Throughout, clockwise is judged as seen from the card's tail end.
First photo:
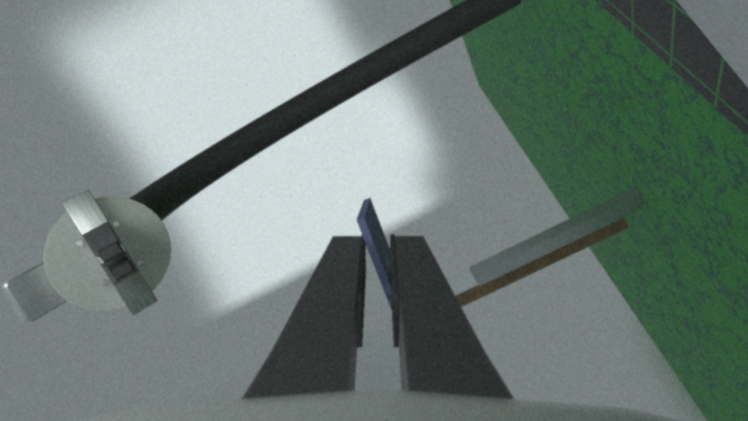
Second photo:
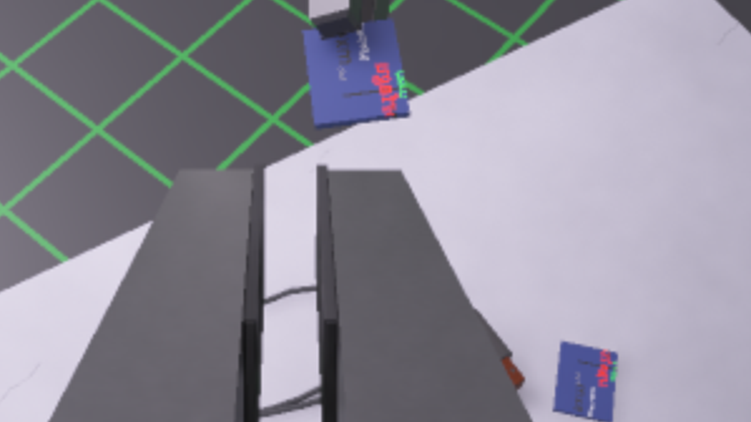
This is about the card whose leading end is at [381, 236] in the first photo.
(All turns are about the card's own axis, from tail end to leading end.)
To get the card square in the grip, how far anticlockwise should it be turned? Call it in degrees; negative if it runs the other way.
-21
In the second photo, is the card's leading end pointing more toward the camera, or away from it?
toward
